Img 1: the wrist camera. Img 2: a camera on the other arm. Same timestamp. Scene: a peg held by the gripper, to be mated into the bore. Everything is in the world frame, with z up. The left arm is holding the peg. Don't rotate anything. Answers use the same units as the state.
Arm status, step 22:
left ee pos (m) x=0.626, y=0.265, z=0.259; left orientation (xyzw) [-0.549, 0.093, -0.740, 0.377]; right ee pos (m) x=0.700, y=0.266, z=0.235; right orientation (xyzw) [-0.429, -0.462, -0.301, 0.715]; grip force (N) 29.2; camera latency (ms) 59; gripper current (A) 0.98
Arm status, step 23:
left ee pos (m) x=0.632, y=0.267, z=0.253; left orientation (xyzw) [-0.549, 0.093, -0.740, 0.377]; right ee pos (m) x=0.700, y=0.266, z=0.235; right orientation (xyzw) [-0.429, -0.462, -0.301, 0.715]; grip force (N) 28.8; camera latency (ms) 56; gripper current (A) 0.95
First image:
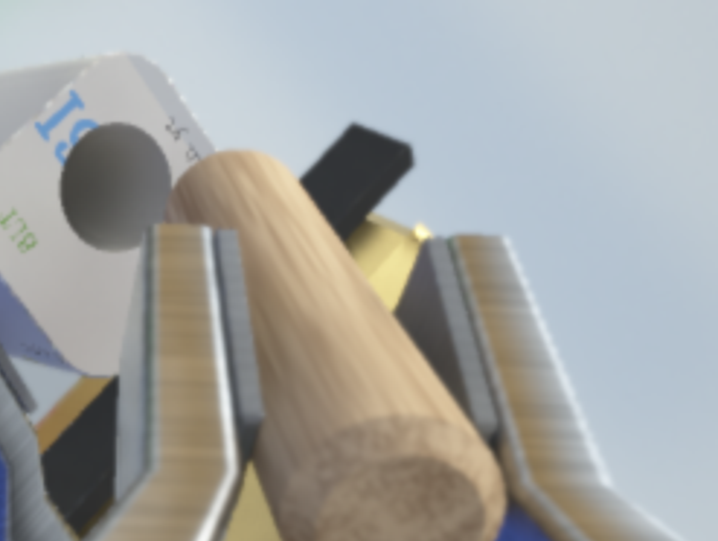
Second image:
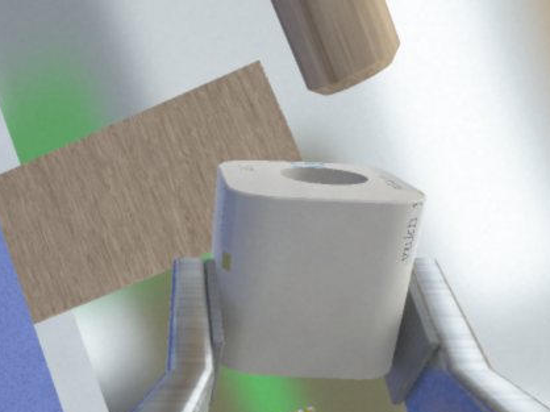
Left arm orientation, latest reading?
[-0.549, 0.093, -0.740, 0.377]

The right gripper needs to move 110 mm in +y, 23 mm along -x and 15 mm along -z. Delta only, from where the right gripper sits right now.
x=-0.023, y=0.110, z=-0.015
